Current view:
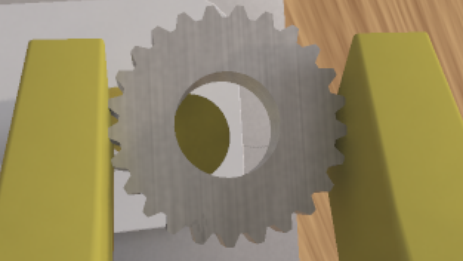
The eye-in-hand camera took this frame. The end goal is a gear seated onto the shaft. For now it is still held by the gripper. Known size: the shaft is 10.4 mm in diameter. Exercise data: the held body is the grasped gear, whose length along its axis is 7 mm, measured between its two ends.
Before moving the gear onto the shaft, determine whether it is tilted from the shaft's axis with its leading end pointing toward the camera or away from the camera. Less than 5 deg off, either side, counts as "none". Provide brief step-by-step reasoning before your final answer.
Leading end at [221, 130]
10 mm back along its center line: [229, 121]
If it were straight, that would be at [250, 137]
The difference has a component of 22.7 px toward the camera
At about 9.35 px/mm, that's 22.7 / 9.35 = 2.4 mm
Its back end leans asin(2.4 / 10) = 14° that way, so its leading end points away from the camera
Answer: Away

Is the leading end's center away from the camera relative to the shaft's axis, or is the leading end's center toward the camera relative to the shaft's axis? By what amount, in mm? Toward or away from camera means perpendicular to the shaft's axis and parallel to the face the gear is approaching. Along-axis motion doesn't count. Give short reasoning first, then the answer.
Leading end at [221, 130], shaft at [187, 138]
Gap along the axis ≈ 3.5 mm
Pushed straight on, it lands at [213, 128]
Its miss has a component of 21.9 px away from the camera
Scale that way ≈ 8.22 px/mm
Offset = 21.9 / 8.22 = 2.7 mm
Answer: 2.7 mm away
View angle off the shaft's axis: 15 deg
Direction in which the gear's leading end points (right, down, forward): [-0.02, 0.11, 0.99]
